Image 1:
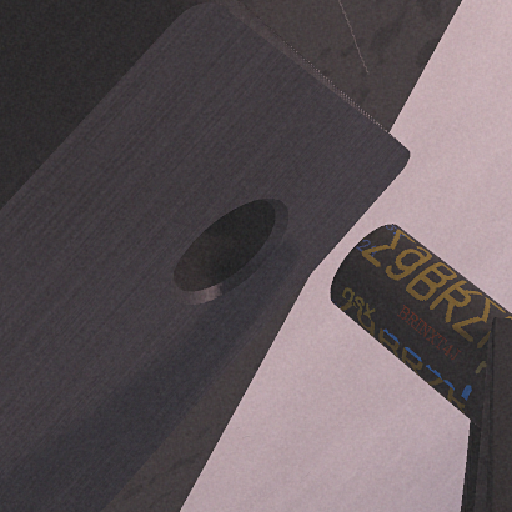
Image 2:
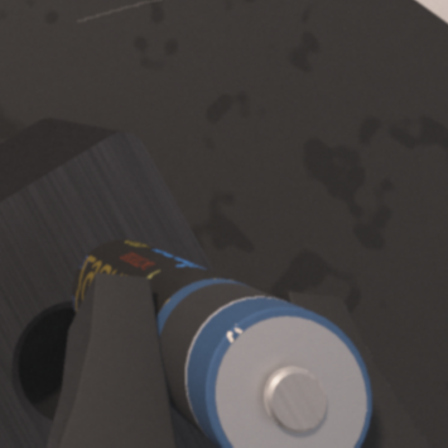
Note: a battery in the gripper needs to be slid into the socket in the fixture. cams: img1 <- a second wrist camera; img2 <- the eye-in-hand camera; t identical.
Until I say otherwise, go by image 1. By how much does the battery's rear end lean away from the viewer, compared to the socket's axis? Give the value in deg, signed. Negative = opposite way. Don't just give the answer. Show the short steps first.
If it were straight, the battery would be seen about 69° from end-on
It's seen about 66° from end-on
Its rear end leans 69 - 66 = 3° toward the viewer, so its tip points away from the viewer
So: -3
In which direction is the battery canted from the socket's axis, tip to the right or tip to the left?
left
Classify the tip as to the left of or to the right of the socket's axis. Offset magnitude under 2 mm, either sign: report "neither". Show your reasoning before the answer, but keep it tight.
Tip at (365, 263), socket at (232, 252)
Gap along the axis ≈ 12.4 mm
Pushed straight in, it lands at (309, 209)
Its miss has a component of 84.6 px to the right
Scale that way ≈ 7.23 px/mm
Offset = 84.6 / 7.23 = 11.7 mm
So: right
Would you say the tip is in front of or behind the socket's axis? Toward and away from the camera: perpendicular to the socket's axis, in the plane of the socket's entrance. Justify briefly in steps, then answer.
Image 1: tip at (365, 263), socket at (232, 252)
Image 2: tip at (123, 294), socket at (75, 368)
Let g be the gap along the axis, d the offset away from image 1's camera, and s the offset to the right in image 1
s ≈ 11.7 mm
In image 1 it looks 13.8 mm out along the axis: 0.89 g + 0.46 d - 0.02 s = 13.8
In image 2 it looks -11.5 mm across the axis (down is positive): -0.88 d - 0.48 s = -11.5
Solving: g = 12.3 mm, d = 6.7 mm
So: behind
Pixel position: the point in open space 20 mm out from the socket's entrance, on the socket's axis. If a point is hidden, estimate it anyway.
(327, 350)
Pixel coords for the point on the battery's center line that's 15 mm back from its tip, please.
(442, 325)
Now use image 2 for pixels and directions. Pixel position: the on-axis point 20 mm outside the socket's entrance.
(124, 417)
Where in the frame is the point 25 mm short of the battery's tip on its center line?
(188, 333)
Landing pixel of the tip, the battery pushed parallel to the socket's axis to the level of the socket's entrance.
(94, 274)
